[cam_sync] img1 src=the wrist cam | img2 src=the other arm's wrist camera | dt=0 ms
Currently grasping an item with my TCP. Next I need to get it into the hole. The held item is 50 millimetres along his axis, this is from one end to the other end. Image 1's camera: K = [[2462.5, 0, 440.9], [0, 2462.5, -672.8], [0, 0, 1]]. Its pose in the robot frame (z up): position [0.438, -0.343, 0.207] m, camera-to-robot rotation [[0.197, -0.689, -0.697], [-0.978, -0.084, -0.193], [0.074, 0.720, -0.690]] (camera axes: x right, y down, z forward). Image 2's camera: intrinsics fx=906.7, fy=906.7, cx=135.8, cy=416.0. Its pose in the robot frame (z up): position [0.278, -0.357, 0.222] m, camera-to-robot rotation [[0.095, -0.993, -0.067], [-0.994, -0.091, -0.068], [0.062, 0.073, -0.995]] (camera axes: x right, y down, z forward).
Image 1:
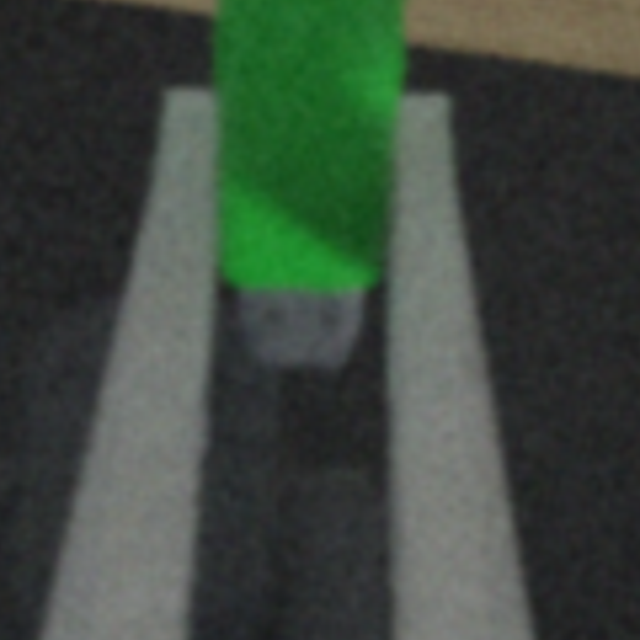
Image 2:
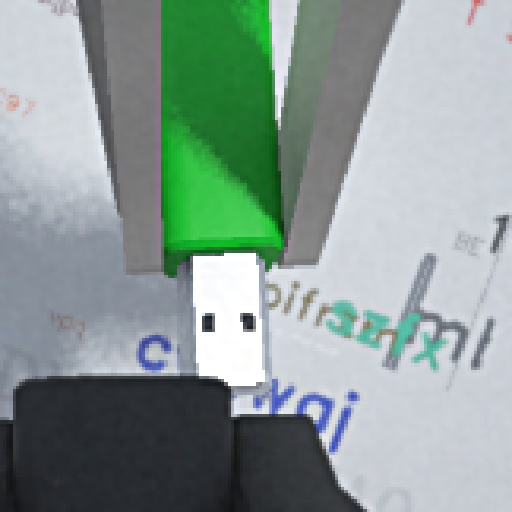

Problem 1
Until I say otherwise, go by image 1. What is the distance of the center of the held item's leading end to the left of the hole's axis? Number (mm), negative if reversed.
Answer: -9.0
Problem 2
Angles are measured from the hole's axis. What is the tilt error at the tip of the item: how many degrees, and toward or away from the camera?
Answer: 2° toward the camera
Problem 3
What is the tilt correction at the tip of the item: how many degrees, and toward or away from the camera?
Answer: 2° away from the camera
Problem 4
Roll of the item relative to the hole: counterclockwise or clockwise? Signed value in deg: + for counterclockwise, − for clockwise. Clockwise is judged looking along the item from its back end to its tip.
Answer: -1
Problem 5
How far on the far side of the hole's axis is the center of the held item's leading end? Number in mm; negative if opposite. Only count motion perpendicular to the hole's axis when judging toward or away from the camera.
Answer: 7.5
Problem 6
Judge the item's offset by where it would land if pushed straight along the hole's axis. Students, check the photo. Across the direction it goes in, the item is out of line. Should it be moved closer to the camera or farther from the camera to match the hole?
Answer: Closer
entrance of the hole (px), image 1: [156, 423]
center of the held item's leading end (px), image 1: [299, 317]
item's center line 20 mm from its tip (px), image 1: [306, 133]
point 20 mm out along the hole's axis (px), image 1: [160, 250]
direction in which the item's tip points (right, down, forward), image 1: [-0.05, 0.81, 0.59]
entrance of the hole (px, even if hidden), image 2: [127, 389]
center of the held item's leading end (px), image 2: [227, 392]
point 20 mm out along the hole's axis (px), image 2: [123, 153]
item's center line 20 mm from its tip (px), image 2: [215, 179]
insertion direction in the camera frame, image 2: [0.02, 1.00, -0.07]
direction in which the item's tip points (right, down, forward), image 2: [0.05, 0.99, -0.10]
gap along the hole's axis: 0.3 mm
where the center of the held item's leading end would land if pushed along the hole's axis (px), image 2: [227, 395]
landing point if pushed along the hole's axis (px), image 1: [299, 319]
